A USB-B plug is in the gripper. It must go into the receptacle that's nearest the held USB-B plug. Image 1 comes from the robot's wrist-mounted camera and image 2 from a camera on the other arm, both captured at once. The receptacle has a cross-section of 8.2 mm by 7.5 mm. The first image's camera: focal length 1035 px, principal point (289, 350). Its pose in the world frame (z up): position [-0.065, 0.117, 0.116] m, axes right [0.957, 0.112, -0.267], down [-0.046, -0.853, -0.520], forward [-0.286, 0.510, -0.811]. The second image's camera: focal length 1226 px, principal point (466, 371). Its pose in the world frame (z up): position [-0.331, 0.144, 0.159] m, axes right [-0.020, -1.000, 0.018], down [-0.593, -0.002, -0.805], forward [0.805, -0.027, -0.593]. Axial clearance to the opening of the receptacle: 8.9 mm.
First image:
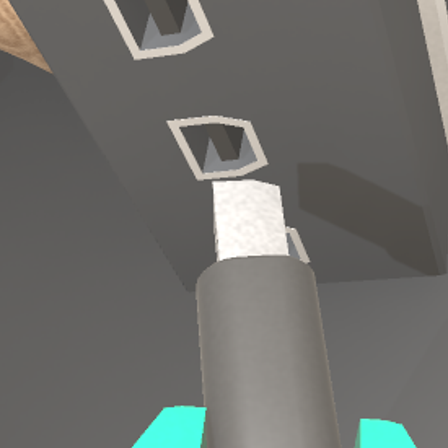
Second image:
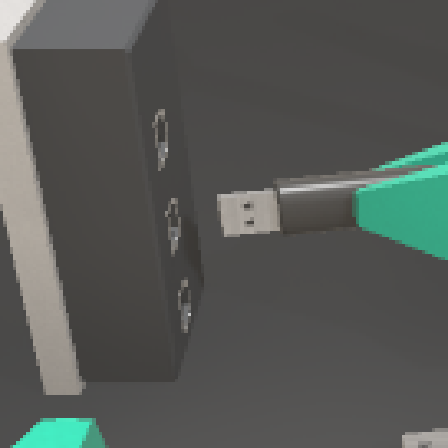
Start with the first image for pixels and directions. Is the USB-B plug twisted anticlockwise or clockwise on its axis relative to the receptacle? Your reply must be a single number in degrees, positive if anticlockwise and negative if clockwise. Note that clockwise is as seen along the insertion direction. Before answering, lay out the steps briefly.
Across its tip, its midline runs from (213, 205) to (278, 202)
Matched to the receptacle, that would run from (215, 212) to (277, 195)
So it's rolled about 18° clockwise
So: -18
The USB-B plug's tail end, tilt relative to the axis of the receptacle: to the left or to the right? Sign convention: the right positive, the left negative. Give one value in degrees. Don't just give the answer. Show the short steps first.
Tip at (246, 203)
30 mm back along its center line: (271, 435)
If it were straight, that would be at (204, 444)
The difference has a component of 63.0 px to the right
At about 10.35 px/mm, that's 63.0 / 10.35 = 6.1 mm
Its tail end leans asin(6.1 / 30) = 12° that way, so its tip points to the left
So: 12
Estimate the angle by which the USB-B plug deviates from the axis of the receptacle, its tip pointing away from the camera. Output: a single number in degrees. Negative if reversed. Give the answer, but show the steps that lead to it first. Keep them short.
If it were straight, the USB-B plug would be seen about 52° from end-on
It's seen about 47° from end-on
Its tail end leans 52 - 47 = 5° nearer to the camera, so its tip points further from the camera
So: 5
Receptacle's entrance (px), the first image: (220, 147)
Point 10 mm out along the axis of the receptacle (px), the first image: (207, 214)
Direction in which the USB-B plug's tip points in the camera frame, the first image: [-0.11, -0.82, 0.56]
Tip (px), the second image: (219, 214)
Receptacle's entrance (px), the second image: (173, 223)
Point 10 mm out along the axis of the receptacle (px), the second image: (222, 224)
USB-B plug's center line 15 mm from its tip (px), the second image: (290, 206)
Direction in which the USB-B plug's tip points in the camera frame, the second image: [-0.97, 0.14, -0.21]
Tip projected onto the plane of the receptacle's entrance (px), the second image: (177, 214)
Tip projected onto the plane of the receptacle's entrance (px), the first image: (256, 144)
